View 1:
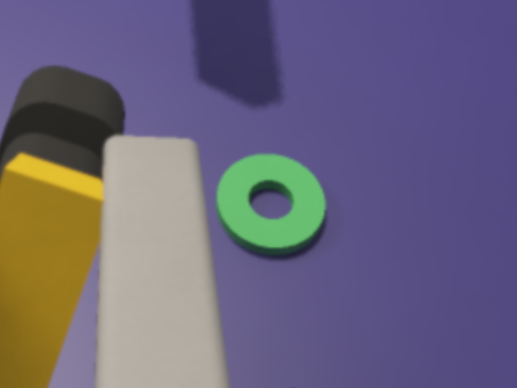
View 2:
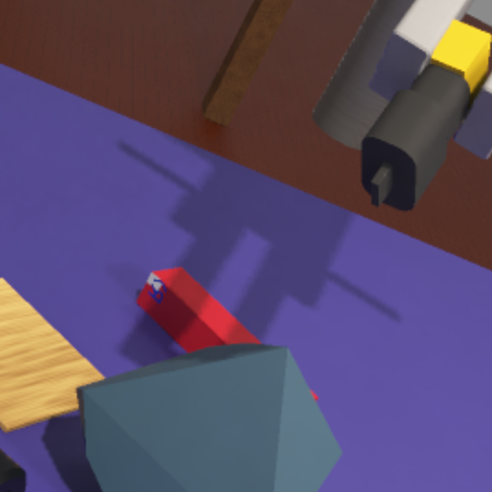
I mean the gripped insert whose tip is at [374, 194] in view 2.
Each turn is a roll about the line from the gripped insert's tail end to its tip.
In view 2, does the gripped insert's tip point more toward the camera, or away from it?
toward
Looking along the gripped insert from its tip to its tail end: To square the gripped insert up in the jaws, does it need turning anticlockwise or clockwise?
clockwise
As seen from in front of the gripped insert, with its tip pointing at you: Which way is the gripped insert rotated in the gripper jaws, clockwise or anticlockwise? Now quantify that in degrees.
16 deg anticlockwise
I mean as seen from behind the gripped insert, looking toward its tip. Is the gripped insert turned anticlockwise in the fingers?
no
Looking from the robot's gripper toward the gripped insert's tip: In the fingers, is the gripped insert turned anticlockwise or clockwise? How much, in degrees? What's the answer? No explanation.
16 deg clockwise
